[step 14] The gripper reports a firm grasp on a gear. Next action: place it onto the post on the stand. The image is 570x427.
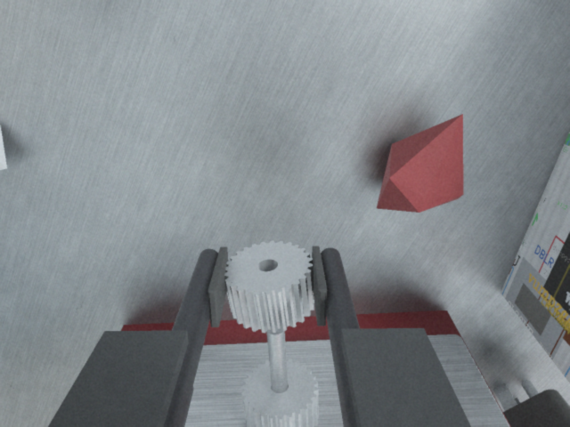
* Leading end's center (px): [273, 301]
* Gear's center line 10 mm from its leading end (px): [269, 273]
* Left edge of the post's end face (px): [266, 329]
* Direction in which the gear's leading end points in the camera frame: [0.11, 0.87, 0.48]
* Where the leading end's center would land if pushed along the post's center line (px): [275, 328]
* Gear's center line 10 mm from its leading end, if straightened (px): [271, 271]
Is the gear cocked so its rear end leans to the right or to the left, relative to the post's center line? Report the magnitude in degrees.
3 deg left
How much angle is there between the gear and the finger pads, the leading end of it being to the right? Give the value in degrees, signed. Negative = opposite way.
+6
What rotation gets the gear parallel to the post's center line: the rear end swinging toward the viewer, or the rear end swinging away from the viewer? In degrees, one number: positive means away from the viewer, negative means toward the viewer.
+3
